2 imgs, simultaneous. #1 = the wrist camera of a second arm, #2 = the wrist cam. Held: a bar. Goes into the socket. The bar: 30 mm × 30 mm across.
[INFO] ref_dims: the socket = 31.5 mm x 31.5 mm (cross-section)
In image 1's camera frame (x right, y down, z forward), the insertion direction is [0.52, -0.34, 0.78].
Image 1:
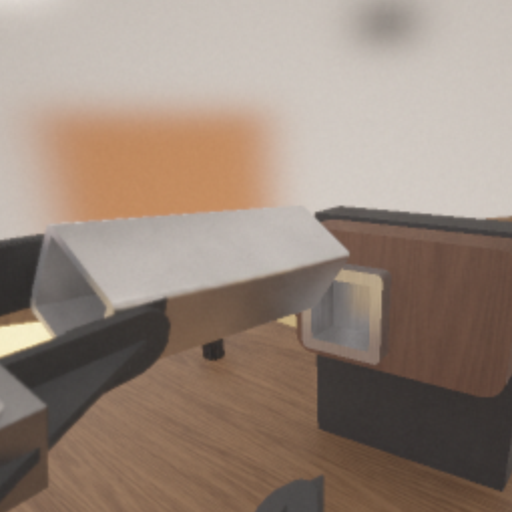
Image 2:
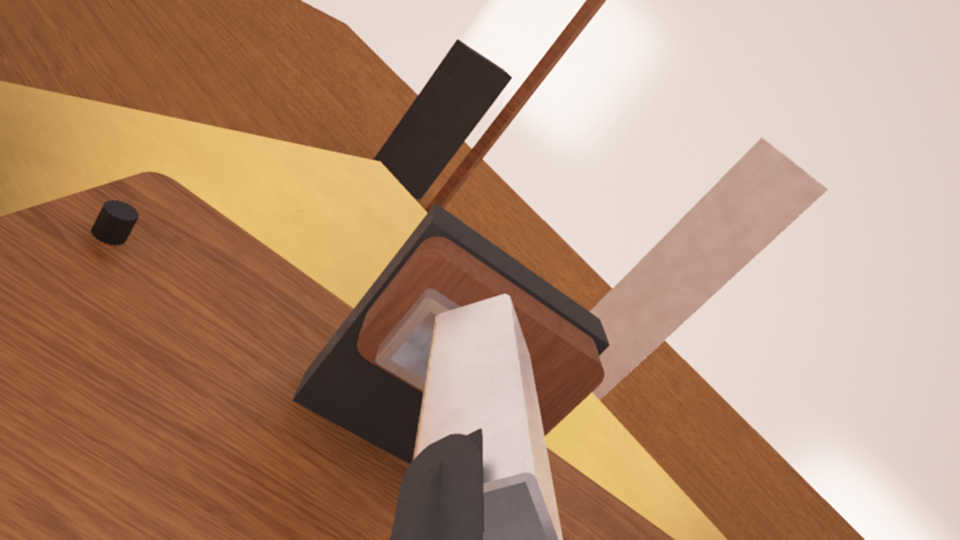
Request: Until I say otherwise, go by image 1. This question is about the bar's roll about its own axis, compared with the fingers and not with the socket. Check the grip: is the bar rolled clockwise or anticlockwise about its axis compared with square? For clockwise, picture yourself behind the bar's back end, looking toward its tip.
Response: clockwise
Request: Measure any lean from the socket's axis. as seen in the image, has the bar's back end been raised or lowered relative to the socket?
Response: it's been raised.
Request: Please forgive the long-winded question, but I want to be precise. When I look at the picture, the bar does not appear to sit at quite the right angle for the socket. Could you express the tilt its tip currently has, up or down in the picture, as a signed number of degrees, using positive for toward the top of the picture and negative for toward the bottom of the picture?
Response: -6°
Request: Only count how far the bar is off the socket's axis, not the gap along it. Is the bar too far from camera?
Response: No
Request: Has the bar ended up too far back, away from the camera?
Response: No
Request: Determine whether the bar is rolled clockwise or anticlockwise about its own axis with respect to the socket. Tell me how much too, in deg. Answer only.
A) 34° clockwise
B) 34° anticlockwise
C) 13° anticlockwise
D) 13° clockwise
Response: A
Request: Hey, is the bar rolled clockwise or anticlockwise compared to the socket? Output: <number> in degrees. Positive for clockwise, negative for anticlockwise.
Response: 34
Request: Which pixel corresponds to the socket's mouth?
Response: [339, 313]
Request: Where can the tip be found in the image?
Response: [307, 257]
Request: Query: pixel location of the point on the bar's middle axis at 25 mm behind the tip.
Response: [264, 266]
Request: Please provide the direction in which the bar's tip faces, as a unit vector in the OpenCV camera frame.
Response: [0.58, -0.25, 0.78]
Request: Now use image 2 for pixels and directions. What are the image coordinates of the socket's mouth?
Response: [438, 353]
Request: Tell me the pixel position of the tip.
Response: [483, 337]
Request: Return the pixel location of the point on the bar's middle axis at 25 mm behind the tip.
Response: [484, 370]
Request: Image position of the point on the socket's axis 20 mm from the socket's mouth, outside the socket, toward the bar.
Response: [435, 381]
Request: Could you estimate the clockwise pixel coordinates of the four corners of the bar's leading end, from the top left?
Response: [433, 315], [508, 292], [531, 359], [459, 380]
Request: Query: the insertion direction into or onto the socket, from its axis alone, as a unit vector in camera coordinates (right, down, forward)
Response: [-0.01, -0.45, 0.90]
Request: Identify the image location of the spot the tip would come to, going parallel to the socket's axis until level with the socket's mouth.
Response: [482, 304]
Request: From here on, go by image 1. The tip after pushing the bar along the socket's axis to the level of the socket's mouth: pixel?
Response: [339, 245]
